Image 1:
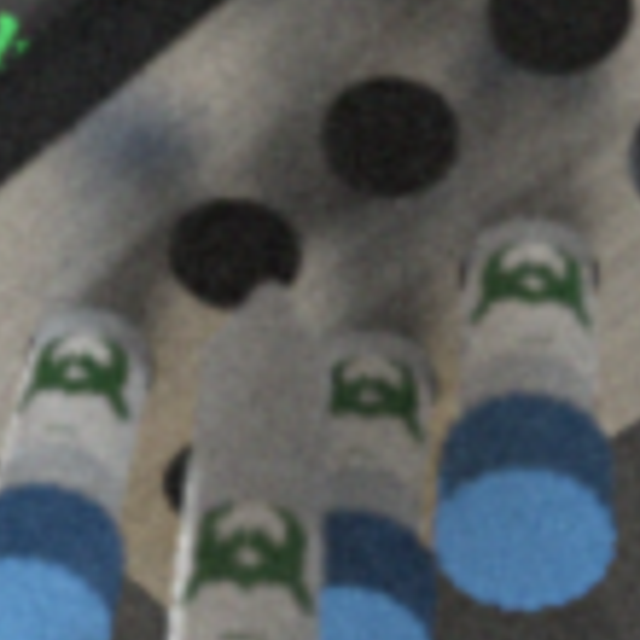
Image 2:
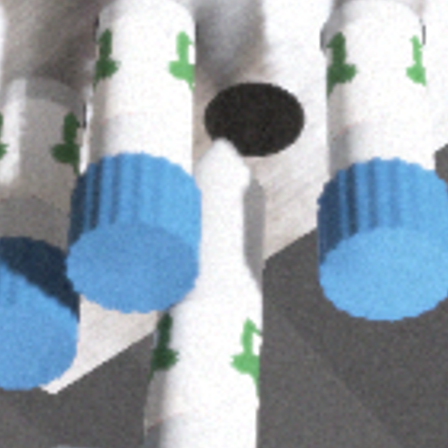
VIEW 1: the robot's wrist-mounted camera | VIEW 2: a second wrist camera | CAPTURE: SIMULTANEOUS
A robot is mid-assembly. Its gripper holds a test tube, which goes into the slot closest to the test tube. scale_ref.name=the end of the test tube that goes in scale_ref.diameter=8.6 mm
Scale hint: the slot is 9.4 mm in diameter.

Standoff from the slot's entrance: 4.2 mm
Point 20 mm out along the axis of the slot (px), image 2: [254, 276]
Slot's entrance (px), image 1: [234, 255]
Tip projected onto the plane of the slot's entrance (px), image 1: [276, 261]
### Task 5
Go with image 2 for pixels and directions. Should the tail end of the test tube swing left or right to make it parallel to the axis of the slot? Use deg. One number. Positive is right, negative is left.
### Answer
2
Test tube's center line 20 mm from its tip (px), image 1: [255, 493]
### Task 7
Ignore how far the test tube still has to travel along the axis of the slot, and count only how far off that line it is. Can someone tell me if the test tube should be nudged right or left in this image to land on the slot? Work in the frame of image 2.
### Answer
It should be nudged right.
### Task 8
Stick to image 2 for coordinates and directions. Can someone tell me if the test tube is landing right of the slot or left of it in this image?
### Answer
It's landing left of it.
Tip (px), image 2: [222, 148]
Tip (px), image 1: [271, 295]
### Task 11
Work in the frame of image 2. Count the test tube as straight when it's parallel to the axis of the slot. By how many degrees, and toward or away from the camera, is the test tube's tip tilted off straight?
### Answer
5 degrees, away from the camera.
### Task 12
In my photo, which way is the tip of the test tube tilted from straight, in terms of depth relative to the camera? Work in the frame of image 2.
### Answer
Away from the camera
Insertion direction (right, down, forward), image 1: [0.15, -0.60, 0.79]
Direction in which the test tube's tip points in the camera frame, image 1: [0.11, -0.67, 0.74]
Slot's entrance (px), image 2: [254, 120]
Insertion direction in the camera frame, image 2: [0.07, -0.73, 0.68]
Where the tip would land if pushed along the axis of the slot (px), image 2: [222, 117]
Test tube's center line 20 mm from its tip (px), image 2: [210, 294]
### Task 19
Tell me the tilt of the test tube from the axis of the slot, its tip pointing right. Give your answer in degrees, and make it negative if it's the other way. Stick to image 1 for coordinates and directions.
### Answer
-3
